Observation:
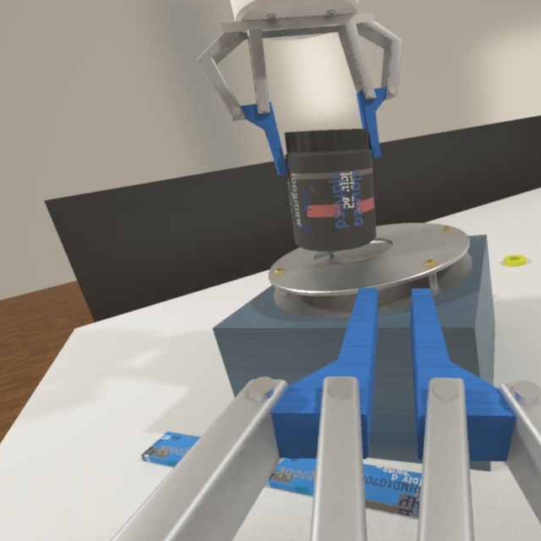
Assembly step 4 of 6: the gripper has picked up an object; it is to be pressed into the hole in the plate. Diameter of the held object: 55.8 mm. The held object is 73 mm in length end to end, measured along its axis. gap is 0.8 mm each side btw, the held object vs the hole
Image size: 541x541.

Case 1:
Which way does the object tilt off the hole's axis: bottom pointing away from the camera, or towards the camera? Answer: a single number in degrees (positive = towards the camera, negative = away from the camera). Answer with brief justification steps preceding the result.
If it were straight, the object would be seen about 76° from end-on
It's seen about 75° from end-on
Its upper end leans 76 - 75 = 1° towards the camera, so its bottom points away from the camera
Answer: -1

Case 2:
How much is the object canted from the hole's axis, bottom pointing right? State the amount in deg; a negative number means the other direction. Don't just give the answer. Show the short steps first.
Bottom at (336, 240)
50 mm back along its center line: (330, 167)
If it were straight, that would be at (321, 168)
The difference has a component of 8.4 px right
At about 1.53 px/mm, that's 8.4 / 1.53 = 5.5 mm
Its upper end leans asin(5.5 / 50) = 6° that way, so its bottom points left
Answer: -6

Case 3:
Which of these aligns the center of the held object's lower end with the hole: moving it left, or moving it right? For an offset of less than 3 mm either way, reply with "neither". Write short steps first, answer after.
Bottom at (336, 240), hole at (353, 249)
Gap along the axis ≈ 10.2 mm
Pushed straight in, it lands at (339, 254)
Its miss has a component of 14.6 px left
Scale that way ≈ 1.42 px/mm
Offset = 14.6 / 1.42 = 10.3 mm
Answer: right

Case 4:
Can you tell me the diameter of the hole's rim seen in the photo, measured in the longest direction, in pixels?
80 px

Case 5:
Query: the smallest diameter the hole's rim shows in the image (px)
22 px

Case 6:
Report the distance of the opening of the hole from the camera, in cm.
26.7 cm

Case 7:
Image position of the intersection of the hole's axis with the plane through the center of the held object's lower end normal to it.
(350, 236)
